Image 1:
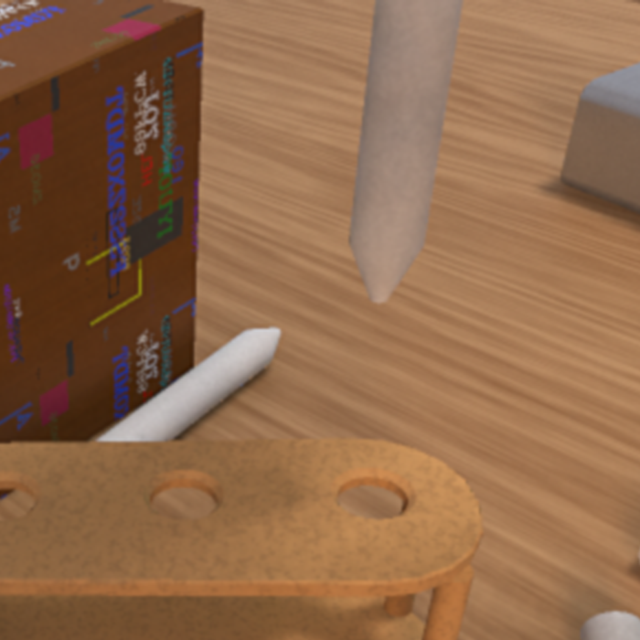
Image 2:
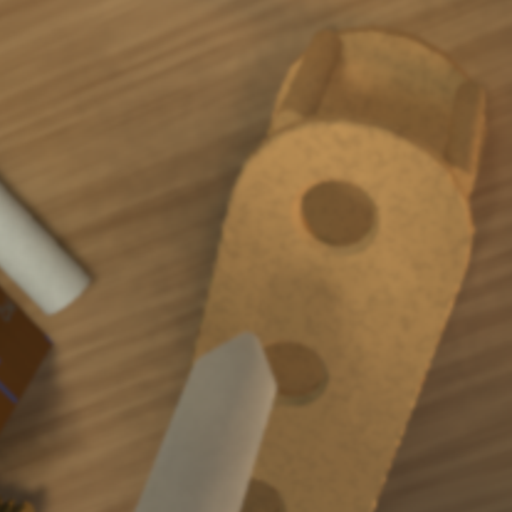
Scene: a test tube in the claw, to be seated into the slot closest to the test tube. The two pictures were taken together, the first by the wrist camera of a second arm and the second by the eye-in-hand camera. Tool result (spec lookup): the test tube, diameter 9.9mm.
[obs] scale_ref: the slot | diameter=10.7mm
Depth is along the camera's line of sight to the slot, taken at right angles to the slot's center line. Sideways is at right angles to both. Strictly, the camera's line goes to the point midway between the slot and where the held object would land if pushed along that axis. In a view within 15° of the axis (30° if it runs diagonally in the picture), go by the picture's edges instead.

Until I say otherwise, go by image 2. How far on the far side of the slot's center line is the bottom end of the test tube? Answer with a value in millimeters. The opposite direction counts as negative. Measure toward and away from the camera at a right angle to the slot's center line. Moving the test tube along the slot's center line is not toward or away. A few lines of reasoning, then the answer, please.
Image 2: tip at (248, 340), slot at (335, 217)
Image 1: tip at (378, 298), slot at (373, 492)
Let g be the gap along the axis, d the offset away from image 2's camera, and s the offset to the right in image 2
s ≈ -5.4 mm
In image 2 it looks 17.7 mm out along the axis: 0.5 g + 0.87 d + 0.03 s = 17.7
In image 1 it looks 27.6 mm out along the axis: 0.78 g - 0.12 d - 0.61 s = 27.6
Solving: g = 31.5 mm, d = 2.4 mm
Answer: 2.4
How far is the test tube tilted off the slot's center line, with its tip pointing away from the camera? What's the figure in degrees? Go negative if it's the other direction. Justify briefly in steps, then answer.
Tip at (248, 340)
20 mm back along its center line: (212, 443)
If it were straight, that would be at (210, 441)
The difference has a component of 1.7 px away from the camera
At about 6.84 px/mm, that's 1.7 / 6.84 = 0.2 mm
Its rear end leans asin(0.2 / 20) = 1° that way, so its tip points towards the camera
Answer: -1
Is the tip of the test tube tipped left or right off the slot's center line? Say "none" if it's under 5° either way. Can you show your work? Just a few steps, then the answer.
Tip at (248, 340)
20 mm back along its center line: (212, 443)
If it were straight, that would be at (210, 441)
The difference has a component of 2.3 px right
At about 9.29 px/mm, that's 2.3 / 9.29 = 0.2 mm
Its rear end leans asin(0.2 / 20) = 1° that way, so its tip points left
Answer: none
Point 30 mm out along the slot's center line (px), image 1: (400, 326)
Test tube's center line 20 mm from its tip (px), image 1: (396, 164)
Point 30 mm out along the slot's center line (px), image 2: (298, 333)
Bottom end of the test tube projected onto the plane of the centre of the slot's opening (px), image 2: (294, 218)
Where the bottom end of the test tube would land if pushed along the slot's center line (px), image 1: (353, 471)
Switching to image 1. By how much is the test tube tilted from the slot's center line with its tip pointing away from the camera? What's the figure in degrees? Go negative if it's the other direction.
1
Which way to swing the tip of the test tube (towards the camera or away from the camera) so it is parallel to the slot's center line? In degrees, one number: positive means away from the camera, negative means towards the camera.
-1
